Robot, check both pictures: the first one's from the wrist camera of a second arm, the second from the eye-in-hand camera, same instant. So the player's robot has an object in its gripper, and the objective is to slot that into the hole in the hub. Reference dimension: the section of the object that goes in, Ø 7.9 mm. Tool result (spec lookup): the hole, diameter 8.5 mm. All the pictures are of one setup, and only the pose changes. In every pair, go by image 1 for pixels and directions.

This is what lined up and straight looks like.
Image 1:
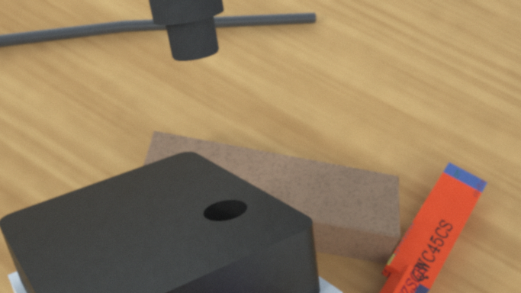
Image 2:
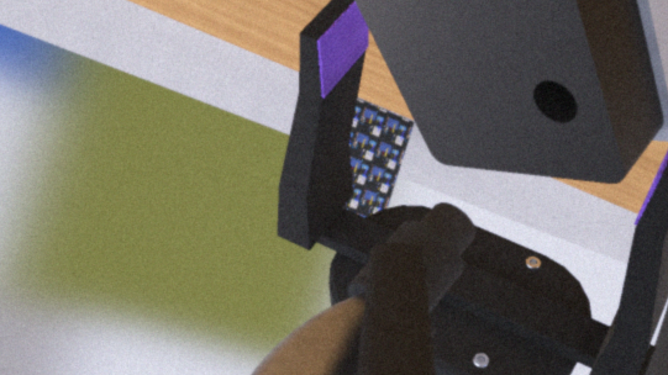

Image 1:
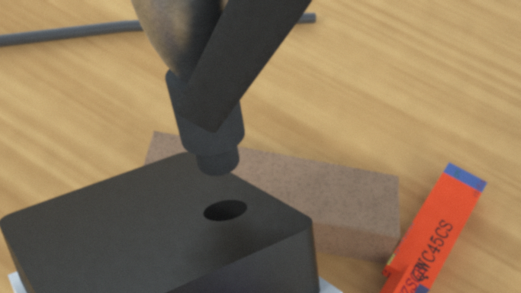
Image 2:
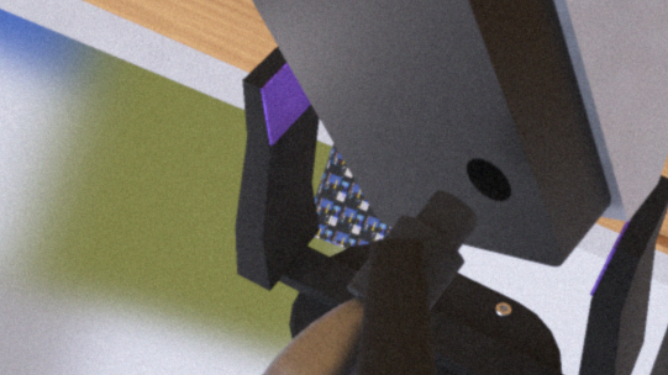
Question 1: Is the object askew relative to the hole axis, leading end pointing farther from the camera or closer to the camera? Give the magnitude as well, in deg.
farther, 15°

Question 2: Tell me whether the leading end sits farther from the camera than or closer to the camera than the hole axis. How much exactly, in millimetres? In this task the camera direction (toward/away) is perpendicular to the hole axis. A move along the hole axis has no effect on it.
farther, 2.7 mm

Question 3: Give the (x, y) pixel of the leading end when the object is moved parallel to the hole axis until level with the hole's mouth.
(226, 203)

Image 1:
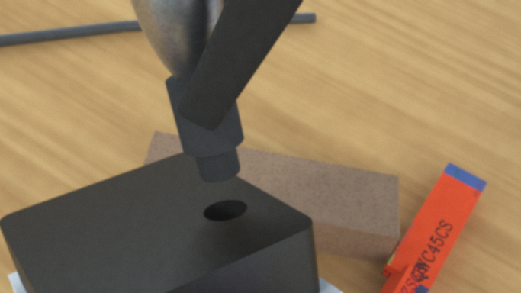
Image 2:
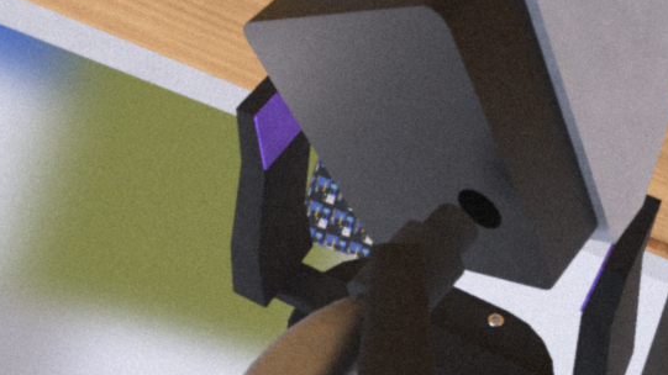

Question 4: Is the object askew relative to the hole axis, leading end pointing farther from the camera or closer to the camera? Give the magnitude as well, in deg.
farther, 1°

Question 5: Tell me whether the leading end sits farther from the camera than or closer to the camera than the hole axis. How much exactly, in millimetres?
farther, 3.7 mm

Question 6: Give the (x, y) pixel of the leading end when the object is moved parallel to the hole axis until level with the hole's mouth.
(225, 201)

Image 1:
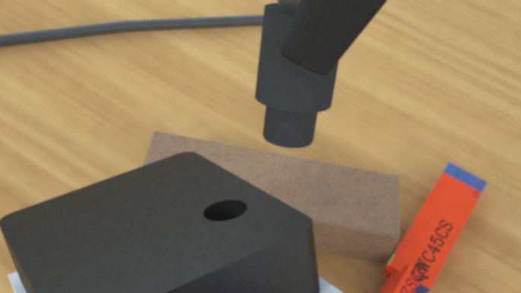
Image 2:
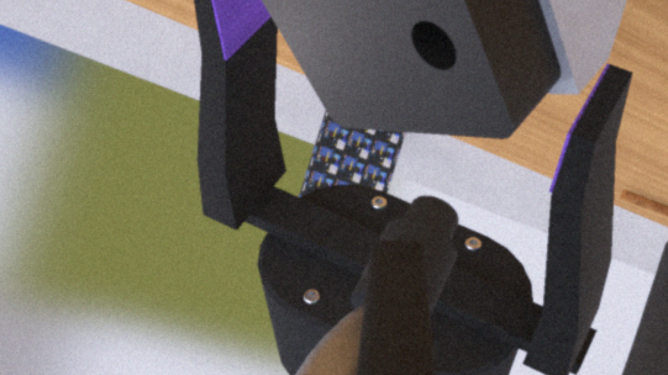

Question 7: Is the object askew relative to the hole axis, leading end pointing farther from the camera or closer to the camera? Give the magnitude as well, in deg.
farther, 1°

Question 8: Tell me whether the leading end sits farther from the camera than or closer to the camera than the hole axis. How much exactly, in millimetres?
closer, 13.3 mm

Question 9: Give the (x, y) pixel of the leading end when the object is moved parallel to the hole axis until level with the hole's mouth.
(299, 234)

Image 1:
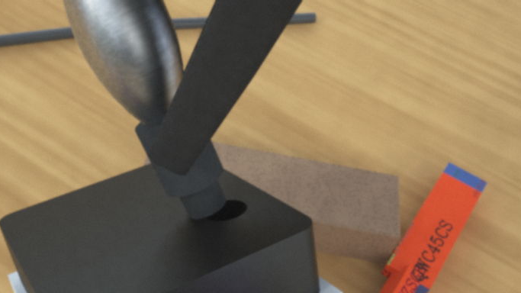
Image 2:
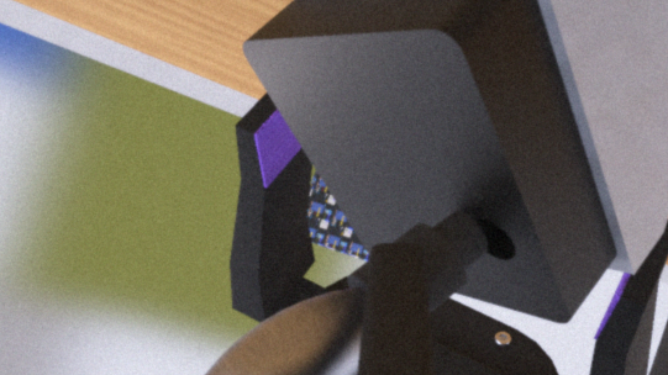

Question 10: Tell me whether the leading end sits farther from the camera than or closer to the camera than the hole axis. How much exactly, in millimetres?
farther, 0.7 mm

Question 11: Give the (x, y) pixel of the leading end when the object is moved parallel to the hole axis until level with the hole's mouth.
(208, 211)

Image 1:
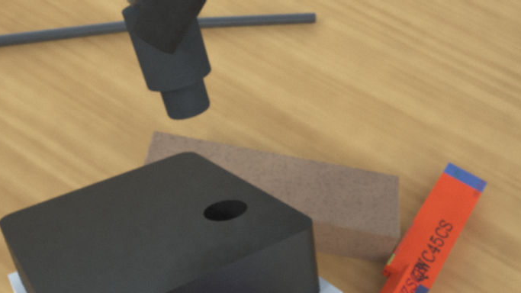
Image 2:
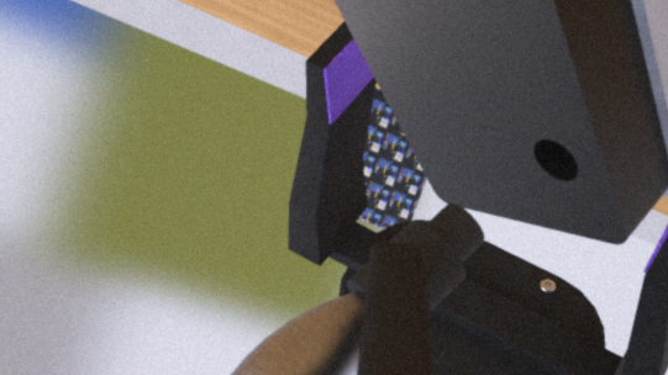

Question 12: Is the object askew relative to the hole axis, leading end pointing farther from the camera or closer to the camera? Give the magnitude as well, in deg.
farther, 3°

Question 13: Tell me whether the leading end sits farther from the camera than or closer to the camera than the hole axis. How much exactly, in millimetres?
farther, 2.9 mm

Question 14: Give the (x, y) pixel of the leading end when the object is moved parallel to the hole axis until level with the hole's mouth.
(208, 206)
